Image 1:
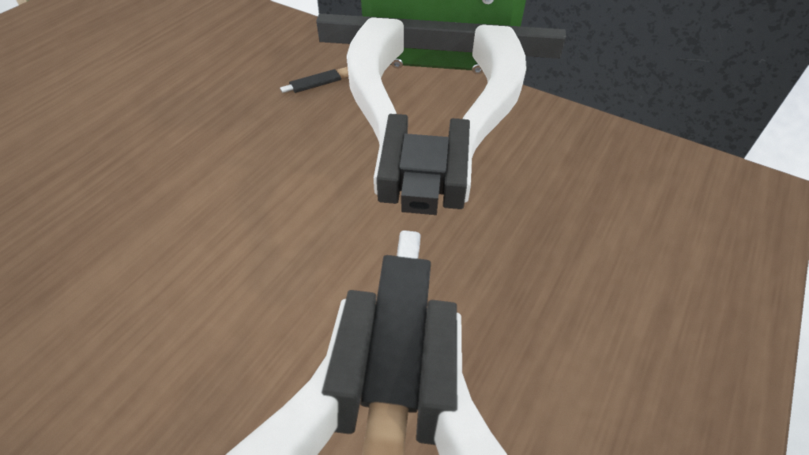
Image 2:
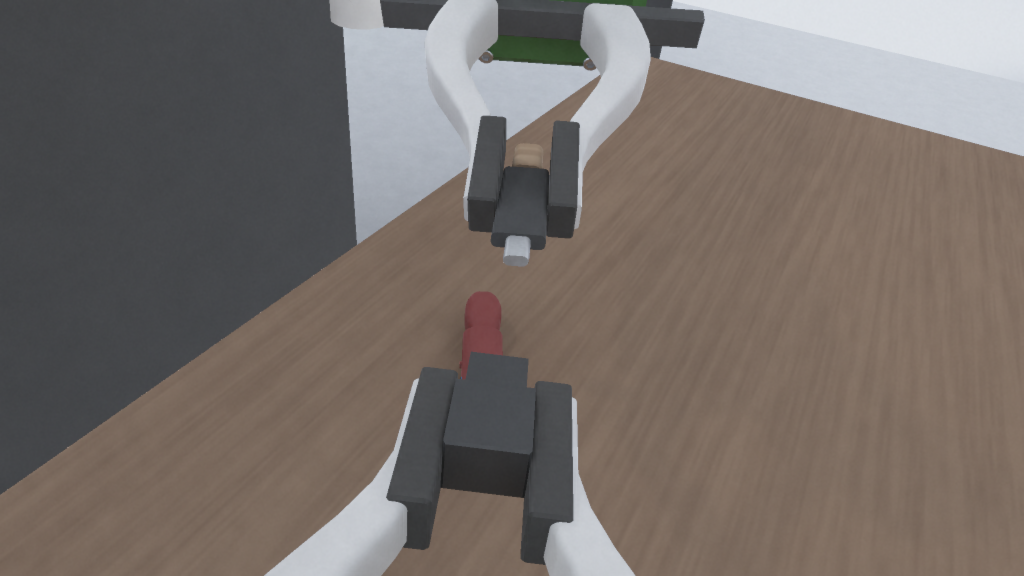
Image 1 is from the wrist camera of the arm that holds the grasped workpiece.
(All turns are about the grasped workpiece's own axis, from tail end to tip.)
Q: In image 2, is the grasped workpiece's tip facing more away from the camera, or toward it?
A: toward
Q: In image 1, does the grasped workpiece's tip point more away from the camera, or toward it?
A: away
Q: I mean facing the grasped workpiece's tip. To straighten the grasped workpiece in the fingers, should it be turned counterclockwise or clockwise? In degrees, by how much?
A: 0 degrees
